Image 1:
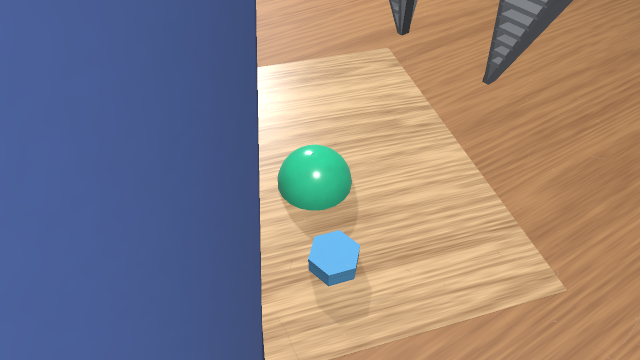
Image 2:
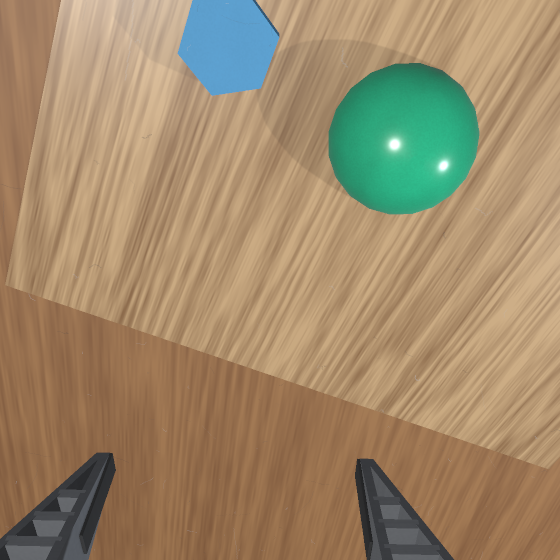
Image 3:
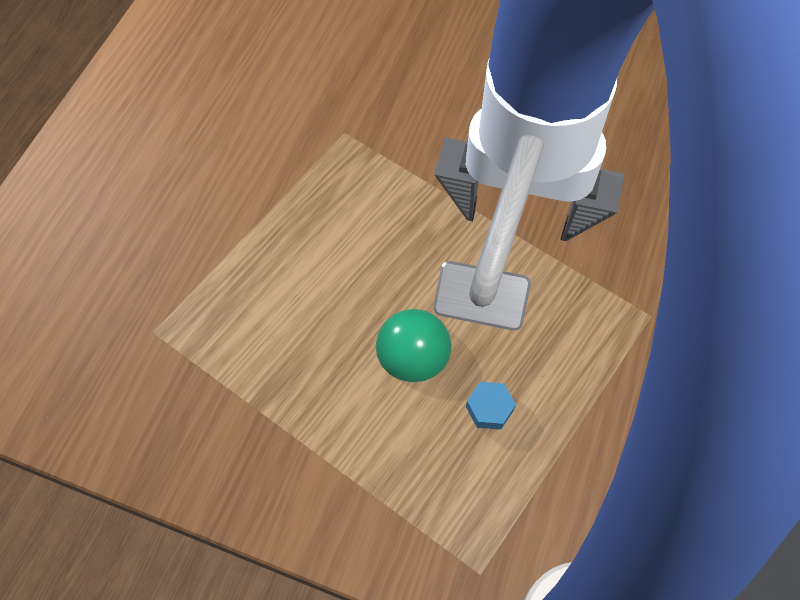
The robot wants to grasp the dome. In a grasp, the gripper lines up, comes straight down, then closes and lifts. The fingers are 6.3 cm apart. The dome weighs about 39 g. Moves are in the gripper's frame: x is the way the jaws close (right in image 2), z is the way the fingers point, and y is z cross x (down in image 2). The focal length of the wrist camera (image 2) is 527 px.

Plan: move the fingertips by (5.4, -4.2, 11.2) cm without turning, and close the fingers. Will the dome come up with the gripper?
No

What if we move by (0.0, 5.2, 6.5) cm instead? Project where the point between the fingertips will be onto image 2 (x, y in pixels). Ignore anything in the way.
(250, 426)

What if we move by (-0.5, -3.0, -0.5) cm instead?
(208, 386)

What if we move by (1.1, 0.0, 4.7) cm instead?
(279, 354)

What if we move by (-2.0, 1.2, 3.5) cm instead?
(184, 404)

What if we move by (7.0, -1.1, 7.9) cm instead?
(435, 284)

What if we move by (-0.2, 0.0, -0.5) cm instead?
(227, 478)
